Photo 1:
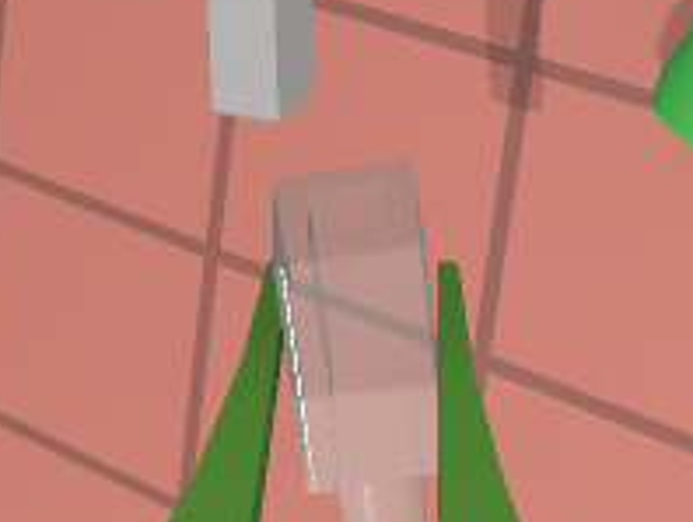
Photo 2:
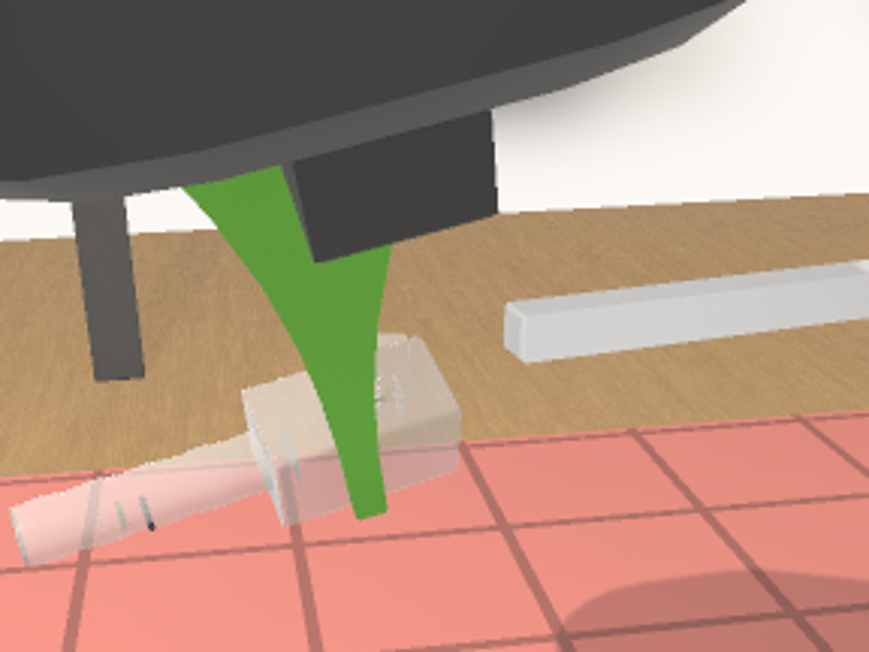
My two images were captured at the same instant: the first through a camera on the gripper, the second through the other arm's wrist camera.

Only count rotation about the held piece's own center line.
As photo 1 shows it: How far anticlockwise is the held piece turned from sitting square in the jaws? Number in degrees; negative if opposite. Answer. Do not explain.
6

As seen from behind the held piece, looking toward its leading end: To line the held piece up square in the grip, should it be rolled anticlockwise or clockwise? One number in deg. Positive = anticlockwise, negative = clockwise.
6

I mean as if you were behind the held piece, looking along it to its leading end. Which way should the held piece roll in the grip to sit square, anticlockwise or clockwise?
Anticlockwise
